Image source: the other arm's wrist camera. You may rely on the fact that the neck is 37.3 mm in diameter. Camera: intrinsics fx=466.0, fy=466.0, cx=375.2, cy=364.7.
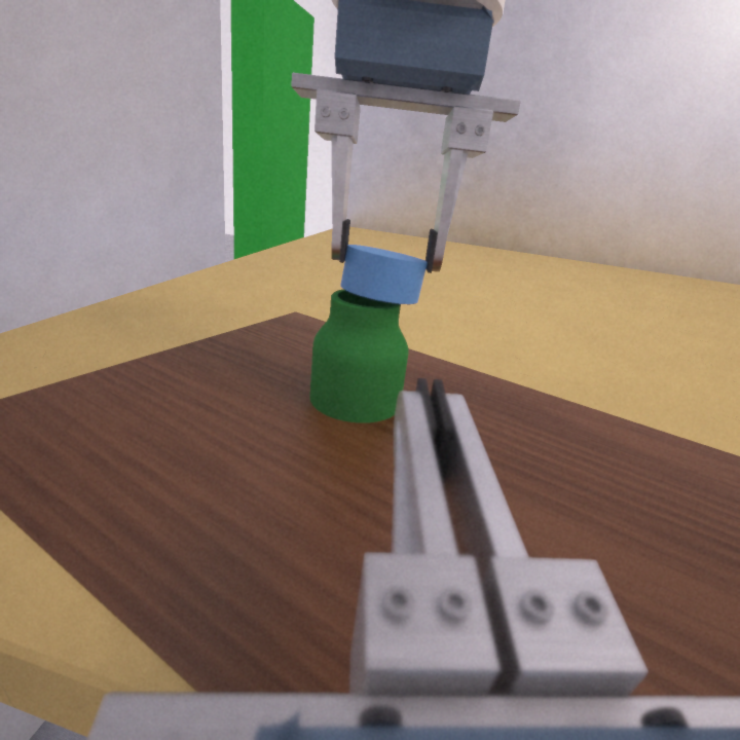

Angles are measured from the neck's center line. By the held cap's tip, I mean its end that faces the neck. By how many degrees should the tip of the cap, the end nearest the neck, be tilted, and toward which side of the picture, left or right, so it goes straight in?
5° to the right
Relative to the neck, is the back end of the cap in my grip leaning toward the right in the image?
Yes
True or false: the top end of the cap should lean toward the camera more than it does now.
True
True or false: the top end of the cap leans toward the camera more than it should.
False
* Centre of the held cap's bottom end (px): (379, 293)
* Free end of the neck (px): (366, 297)
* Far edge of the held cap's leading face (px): (379, 287)
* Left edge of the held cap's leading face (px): (340, 285)
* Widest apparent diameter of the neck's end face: 67 px
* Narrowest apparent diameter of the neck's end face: 18 px
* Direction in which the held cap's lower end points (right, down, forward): [-0.21, 0.93, 0.31]
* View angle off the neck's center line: 74°
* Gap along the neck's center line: 3 mm
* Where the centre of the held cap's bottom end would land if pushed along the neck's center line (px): (378, 299)
